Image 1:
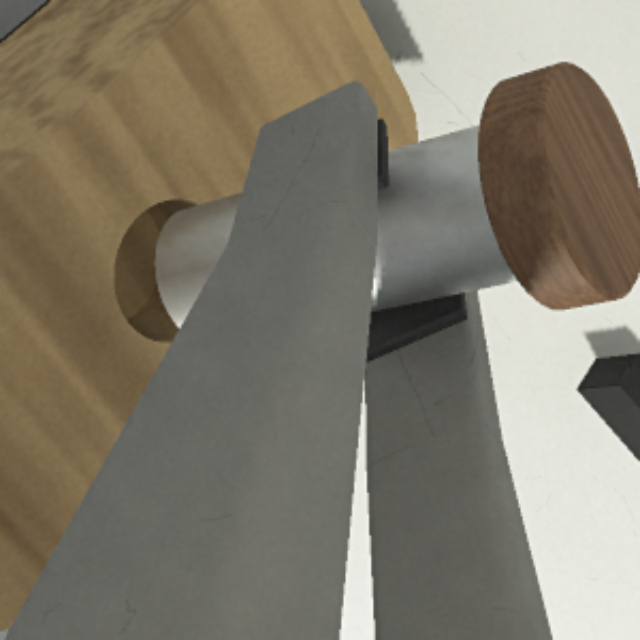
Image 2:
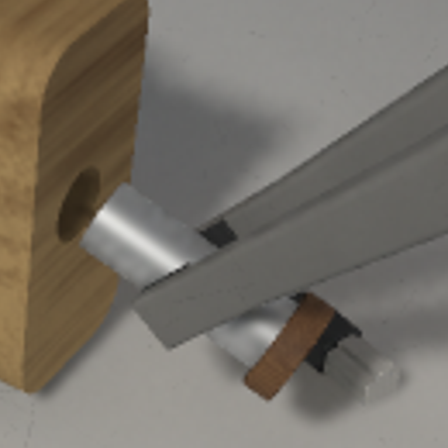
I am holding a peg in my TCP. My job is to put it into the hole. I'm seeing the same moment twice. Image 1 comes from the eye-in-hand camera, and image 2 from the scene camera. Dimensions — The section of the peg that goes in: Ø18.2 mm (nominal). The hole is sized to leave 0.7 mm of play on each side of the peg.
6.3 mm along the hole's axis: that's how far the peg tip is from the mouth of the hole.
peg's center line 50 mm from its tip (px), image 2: [280, 340]

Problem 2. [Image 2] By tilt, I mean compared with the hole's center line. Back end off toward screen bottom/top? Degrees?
Toward screen bottom, 12°

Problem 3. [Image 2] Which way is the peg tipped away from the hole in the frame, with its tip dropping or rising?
rising
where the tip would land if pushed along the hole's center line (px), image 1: [174, 270]
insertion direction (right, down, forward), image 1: [-0.71, -0.07, 0.70]
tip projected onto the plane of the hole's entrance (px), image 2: [79, 204]
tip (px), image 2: [102, 214]
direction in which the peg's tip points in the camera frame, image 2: [-0.80, -0.58, 0.15]
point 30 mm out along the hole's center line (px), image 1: [327, 296]
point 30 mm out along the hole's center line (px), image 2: [191, 252]
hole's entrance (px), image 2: [79, 204]

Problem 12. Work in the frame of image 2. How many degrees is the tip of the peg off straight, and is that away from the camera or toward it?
16°, toward the camera

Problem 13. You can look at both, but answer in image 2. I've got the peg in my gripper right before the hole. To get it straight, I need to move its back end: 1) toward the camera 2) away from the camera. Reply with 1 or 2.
1
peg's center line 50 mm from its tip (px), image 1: [546, 191]
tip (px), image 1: [203, 275]
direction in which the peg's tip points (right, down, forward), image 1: [-0.83, 0.21, 0.52]
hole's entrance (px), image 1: [175, 271]
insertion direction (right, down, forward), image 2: [-0.82, -0.37, 0.44]

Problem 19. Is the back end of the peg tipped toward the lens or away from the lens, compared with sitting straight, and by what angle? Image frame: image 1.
Away from the lens, 10°

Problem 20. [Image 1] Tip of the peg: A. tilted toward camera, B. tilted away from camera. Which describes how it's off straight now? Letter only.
A
